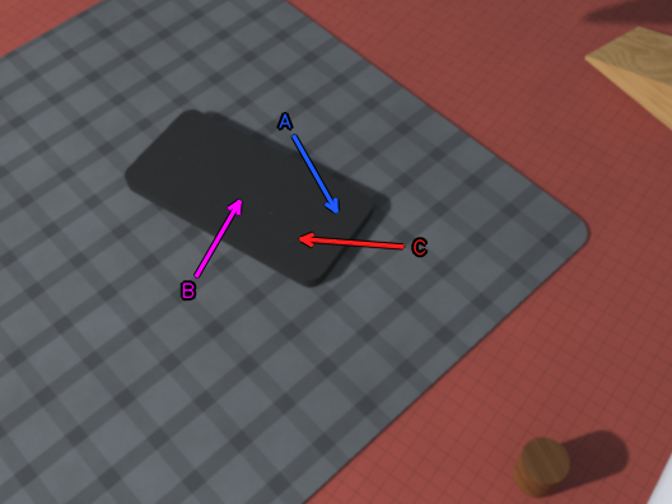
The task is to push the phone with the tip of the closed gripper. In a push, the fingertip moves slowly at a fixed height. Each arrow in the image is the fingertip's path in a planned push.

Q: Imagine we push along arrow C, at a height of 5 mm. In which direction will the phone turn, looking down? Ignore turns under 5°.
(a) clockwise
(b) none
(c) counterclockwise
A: a
